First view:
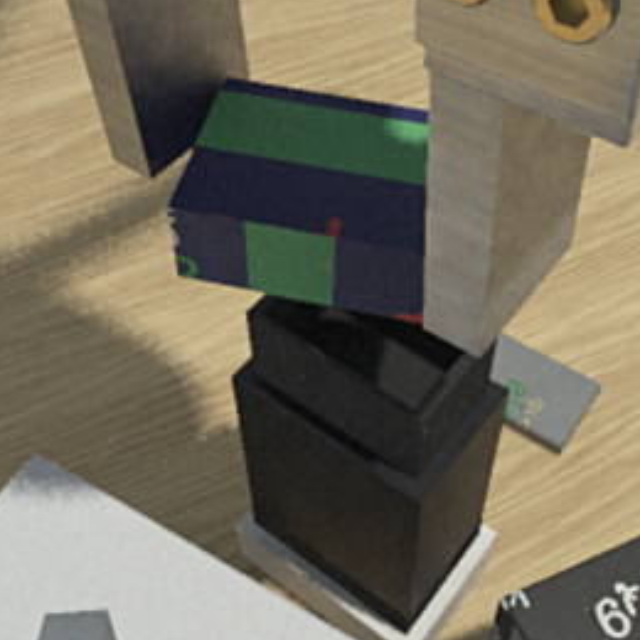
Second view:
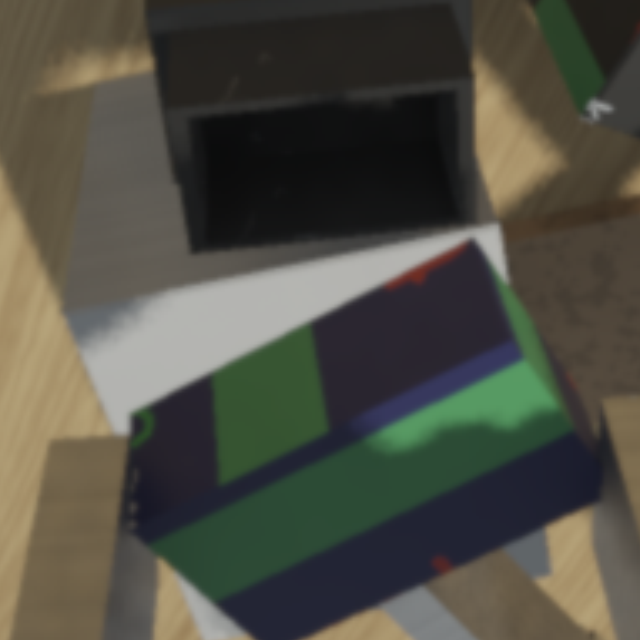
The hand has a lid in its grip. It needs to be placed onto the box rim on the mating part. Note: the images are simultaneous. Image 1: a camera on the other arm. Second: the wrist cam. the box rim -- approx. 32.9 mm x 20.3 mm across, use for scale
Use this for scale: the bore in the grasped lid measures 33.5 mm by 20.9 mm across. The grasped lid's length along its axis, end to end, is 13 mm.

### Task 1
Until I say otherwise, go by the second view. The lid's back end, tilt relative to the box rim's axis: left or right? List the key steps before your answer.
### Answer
Leading end at (358, 396)
10 mm back along its center line: (376, 485)
If it were straight, that would be at (370, 485)
The difference has a component of 6.0 px right
At about 11.43 px/mm, that's 6.0 / 11.43 = 0.5 mm
Its back end leans asin(0.5 / 10) = 3° that way, so its leading end points left
=> Right
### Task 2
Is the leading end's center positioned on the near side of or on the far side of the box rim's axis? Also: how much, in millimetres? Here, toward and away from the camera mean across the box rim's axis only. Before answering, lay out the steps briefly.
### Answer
The second view: leading end at (358, 396), box rim at (328, 169)
The first view: leading end at (342, 234), box rim at (370, 321)
Let g be the gap along the axis, d the offset away from the second view's camera, and s the offset to the right in the second view
s ≈ 0.0 mm
In the second view it looks 21.5 mm out along the axis: 0.62 g + 0.78 d = 21.5
In the first view it looks 11.0 mm out along the axis: 0.62 g - 0.66 d - 0.43 s = 11.0
Solving: g = 25.5 mm, d = 7.3 mm
=> 7.3 mm to the far side
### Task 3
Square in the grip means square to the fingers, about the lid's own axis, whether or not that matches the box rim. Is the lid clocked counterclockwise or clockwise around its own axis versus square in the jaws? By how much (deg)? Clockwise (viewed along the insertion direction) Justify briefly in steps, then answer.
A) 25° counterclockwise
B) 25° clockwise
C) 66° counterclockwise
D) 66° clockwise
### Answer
Across its leading end, its midline runs from (197, 476) to (526, 312)
Square in the fingers, that would run from (168, 425) to (542, 367)
So it's rolled about 25° counterclockwise
=> A
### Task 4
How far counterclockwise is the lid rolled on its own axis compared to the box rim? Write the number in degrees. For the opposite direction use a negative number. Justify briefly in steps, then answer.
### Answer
Across its leading end, its midline runs from (197, 476) to (526, 312)
Matched to the box rim, that would run from (168, 425) to (542, 367)
So it's rolled about 25° counterclockwise
=> +25
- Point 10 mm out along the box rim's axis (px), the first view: (371, 278)
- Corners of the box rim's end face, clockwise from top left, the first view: (245, 312), (327, 235), (499, 331), (422, 423)
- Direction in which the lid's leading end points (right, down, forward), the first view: [-0.03, 0.63, 0.77]
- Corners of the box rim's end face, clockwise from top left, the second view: (165, 109), (476, 77), (476, 224), (190, 254)
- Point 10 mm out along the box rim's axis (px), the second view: (336, 230)
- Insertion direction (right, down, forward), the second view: [-0.08, -0.51, 0.86]
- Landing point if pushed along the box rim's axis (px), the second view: (334, 219)
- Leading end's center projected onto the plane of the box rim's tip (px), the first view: (343, 352)
